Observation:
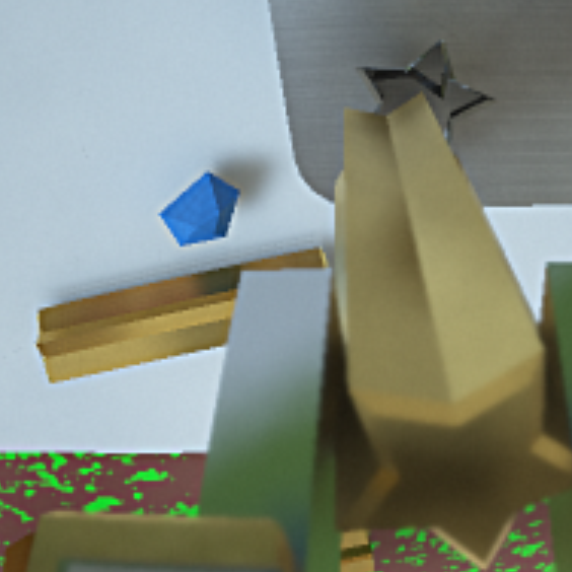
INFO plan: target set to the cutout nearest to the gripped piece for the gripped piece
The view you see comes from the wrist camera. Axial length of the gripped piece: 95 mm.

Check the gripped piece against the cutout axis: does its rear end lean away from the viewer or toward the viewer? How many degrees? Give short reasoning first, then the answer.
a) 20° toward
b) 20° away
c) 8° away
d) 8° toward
If it were straight, the gripped piece would be seen about 36° from end-on
It's seen about 16° from end-on
Its rear end leans 36 - 16 = 20° toward the viewer, so its leading end points away from the viewer
So: a

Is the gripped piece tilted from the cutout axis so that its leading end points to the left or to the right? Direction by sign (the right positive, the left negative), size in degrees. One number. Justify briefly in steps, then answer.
Leading end at [392, 148]
50 mm back along its center line: [416, 254]
If it were straight, that would be at [385, 357]
The difference has a component of 30.5 px to the right
At about 7.31 px/mm, that's 30.5 / 7.31 = 4.2 mm
Its rear end leans asin(4.2 / 50) = 5° that way, so its leading end points to the left
So: -5

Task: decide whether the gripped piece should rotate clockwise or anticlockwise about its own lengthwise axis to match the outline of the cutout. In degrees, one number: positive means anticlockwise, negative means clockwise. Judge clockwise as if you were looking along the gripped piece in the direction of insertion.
11

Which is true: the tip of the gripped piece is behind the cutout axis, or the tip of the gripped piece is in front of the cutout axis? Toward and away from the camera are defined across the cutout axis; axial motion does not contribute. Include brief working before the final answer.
Leading end at [392, 148], cutout at [420, 103]
Gap along the axis ≈ 13.8 mm
Pushed straight in, it lands at [394, 108]
Its miss has a component of 5.9 px away from the viewer
Scale that way ≈ 4.08 px/mm
Offset = 5.9 / 4.08 = 1.4 mm
So: behind
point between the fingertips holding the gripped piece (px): [440, 314]
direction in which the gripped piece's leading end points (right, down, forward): [-0.12, -0.47, 0.88]
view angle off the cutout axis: 33°
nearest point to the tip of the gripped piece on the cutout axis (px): [420, 143]
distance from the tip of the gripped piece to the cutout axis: 5.4 mm
